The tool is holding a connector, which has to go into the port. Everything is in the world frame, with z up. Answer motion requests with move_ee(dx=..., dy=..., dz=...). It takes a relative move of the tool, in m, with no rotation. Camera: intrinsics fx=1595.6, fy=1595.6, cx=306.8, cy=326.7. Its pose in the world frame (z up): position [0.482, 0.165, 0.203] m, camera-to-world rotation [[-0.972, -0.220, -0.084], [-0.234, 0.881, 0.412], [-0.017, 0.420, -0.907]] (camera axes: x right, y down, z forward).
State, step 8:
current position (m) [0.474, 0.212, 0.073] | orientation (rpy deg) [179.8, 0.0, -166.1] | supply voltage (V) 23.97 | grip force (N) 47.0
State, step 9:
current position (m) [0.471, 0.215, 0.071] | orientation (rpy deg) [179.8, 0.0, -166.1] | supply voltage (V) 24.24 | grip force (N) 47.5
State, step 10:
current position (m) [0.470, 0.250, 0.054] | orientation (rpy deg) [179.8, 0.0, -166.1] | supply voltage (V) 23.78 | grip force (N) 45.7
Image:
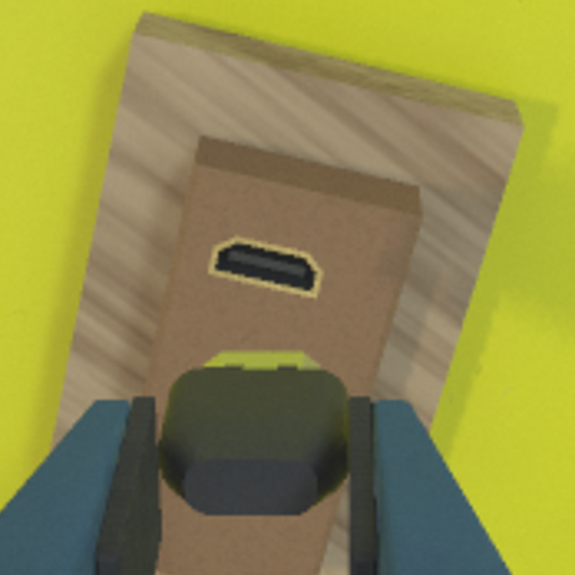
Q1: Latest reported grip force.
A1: 45.7 N
